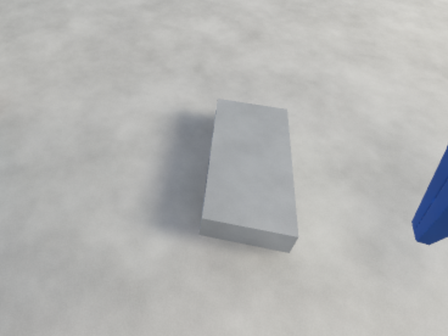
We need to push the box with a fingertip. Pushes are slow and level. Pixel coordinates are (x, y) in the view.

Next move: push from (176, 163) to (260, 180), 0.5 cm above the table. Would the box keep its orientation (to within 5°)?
No.
